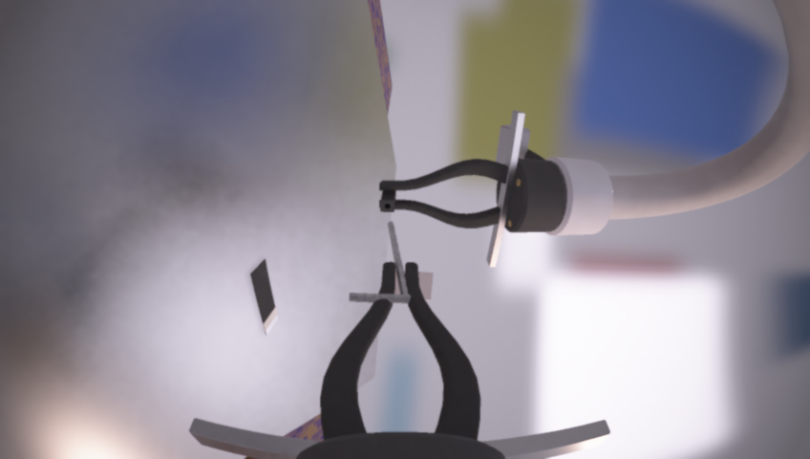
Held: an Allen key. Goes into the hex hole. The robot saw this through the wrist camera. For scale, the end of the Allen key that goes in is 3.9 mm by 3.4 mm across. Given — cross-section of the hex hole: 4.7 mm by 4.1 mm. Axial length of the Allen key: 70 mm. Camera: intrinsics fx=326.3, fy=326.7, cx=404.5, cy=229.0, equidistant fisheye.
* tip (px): (390, 223)
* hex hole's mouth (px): (387, 206)
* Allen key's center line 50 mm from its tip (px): (400, 273)
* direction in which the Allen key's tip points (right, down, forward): [-0.13, -0.48, 0.87]
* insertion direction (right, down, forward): [0.02, -0.52, 0.85]
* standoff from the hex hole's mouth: 25.7 mm
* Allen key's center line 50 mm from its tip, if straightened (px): (384, 277)
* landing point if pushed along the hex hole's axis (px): (393, 204)
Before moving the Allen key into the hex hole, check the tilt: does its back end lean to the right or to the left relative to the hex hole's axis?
right
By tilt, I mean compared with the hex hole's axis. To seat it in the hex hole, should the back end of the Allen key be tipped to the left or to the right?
left
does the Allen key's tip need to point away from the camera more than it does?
no
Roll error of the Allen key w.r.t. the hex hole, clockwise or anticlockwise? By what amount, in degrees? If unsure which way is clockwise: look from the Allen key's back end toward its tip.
Hard to tell from this view: somewhere between 25 degrees clockwise and 21 degrees anticlockwise. A closer look or another angle would help.
